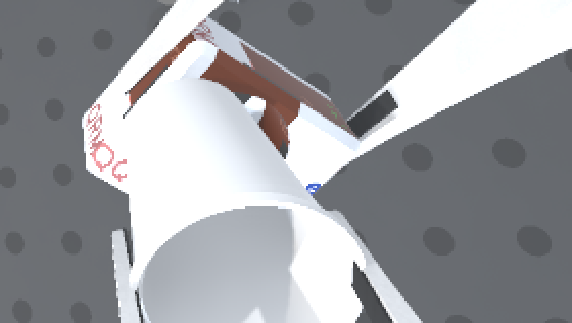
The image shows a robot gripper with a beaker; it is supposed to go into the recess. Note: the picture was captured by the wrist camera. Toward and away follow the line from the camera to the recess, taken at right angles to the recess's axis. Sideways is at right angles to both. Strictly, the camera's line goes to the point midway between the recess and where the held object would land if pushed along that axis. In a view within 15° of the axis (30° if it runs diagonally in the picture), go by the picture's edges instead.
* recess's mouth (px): [224, 146]
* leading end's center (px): [185, 130]
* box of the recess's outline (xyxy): [160, 92, 289, 197]
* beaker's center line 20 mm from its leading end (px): [209, 193]
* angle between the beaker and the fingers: 0°
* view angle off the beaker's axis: 40°
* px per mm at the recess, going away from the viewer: 3.3
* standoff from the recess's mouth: 3.1 mm
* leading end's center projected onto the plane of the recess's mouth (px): [183, 122]
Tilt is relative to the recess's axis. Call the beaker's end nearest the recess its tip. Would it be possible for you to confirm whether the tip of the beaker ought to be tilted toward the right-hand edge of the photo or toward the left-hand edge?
It ought to be tilted toward the right-hand edge.
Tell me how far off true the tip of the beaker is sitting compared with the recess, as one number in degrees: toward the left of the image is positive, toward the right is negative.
2°
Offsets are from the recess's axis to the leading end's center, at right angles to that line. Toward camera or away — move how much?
10.3 mm away from the camera.
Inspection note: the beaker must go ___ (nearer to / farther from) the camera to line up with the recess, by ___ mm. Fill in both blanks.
Farther from, 10.3 mm
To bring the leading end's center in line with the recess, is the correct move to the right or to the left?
right
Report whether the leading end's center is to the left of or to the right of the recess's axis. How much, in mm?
7.5 mm left
